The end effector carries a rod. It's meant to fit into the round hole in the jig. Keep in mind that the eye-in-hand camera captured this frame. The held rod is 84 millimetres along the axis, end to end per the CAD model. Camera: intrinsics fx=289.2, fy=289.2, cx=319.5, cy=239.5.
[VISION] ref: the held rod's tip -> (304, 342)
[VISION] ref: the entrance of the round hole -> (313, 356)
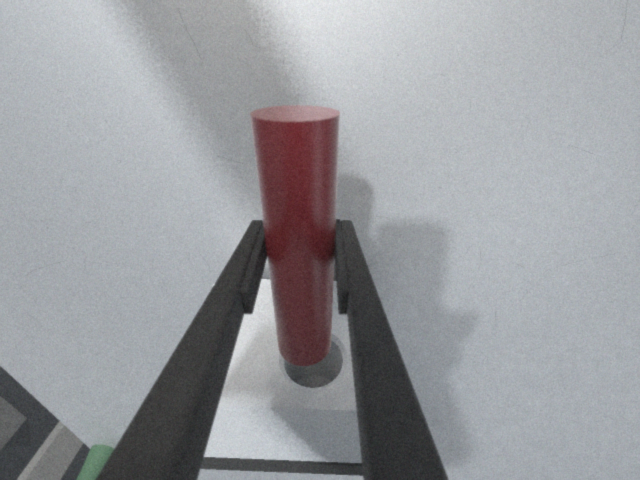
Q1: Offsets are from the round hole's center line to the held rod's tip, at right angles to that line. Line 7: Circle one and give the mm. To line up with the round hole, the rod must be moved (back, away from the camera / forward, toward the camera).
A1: Back, away from the camera, 6.2 mm

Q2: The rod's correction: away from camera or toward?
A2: Away from the camera.

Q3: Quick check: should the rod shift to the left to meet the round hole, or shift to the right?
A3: It should shift to the right.

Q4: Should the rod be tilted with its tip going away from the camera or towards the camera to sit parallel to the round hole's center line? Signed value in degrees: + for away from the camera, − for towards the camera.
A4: 0

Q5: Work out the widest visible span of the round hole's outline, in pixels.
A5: 60 px

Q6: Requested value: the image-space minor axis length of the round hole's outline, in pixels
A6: 53 px

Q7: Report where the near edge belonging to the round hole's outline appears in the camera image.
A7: (314, 385)

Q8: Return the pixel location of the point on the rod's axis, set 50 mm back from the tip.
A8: (300, 235)

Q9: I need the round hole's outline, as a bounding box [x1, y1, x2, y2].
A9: [283, 332, 342, 385]

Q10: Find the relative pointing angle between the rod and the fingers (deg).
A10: 90°

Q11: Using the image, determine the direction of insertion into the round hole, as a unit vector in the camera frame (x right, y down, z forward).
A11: [0.00, 0.84, 0.55]

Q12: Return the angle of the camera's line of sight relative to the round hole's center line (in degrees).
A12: 35°

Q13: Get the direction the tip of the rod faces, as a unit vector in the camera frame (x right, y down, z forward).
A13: [0.00, 0.84, 0.55]

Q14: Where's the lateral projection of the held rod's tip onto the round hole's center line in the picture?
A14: (312, 329)

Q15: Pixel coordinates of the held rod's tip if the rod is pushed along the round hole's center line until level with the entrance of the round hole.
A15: (305, 369)

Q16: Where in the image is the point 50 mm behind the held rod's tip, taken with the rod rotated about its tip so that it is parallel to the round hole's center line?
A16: (300, 235)

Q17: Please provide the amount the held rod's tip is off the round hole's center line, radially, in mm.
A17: 7.1 mm
